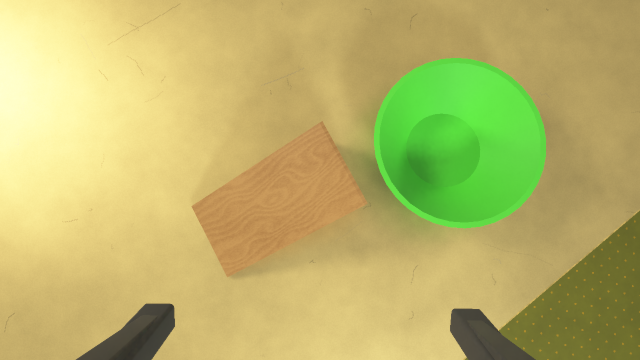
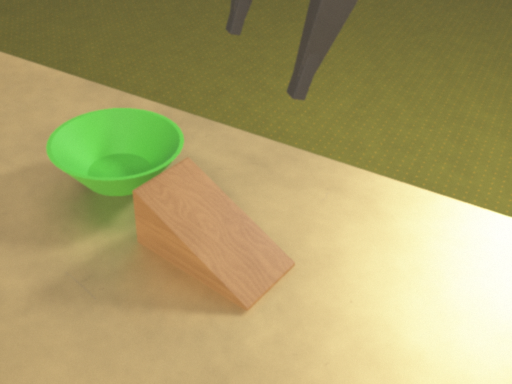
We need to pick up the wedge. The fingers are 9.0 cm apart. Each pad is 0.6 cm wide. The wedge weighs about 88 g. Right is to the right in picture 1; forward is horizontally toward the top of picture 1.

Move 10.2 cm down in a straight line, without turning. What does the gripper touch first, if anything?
Nothing
